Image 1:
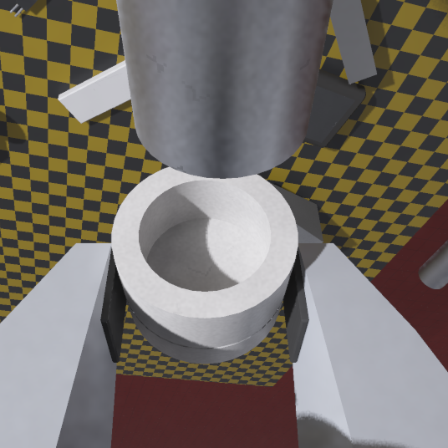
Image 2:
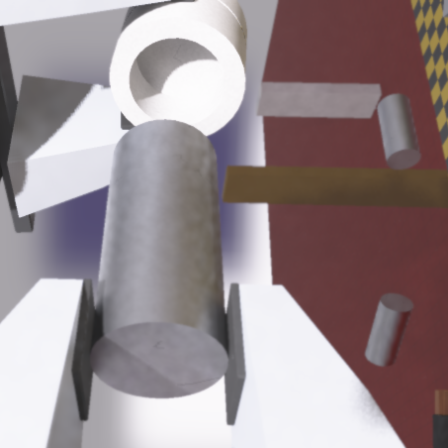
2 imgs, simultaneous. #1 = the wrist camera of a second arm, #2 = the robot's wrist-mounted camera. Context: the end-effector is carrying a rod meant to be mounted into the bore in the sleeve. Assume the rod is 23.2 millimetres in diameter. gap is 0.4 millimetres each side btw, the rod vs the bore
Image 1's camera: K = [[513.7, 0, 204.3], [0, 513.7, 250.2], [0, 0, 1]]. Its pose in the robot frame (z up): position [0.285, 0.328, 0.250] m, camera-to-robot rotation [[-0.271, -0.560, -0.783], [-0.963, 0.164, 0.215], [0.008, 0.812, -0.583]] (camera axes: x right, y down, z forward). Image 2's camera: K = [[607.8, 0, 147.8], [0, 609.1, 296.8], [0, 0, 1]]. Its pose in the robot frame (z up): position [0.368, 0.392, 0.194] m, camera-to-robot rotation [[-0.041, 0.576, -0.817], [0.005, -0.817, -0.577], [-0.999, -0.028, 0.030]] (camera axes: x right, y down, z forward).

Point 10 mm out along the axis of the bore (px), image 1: [204, 199]
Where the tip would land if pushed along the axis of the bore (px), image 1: [216, 231]
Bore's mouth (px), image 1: [204, 232]
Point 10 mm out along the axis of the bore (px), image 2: [172, 107]
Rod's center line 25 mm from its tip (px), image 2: [162, 244]
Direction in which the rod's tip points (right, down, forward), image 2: [0.03, -0.77, 0.63]
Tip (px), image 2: [164, 164]

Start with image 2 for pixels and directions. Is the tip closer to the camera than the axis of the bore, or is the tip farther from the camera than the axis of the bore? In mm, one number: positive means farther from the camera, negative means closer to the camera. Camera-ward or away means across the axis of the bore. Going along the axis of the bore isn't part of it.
2.2

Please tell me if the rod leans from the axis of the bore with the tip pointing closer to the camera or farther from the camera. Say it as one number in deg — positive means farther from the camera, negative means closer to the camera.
0.9

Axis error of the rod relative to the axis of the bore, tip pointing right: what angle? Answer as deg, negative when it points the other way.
-5.1
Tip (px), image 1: [221, 116]
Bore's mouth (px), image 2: [176, 84]
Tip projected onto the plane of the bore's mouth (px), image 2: [176, 92]
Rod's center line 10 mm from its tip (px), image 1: [222, 48]

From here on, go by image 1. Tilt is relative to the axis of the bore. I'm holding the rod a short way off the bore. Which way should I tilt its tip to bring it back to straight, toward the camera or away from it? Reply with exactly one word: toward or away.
away
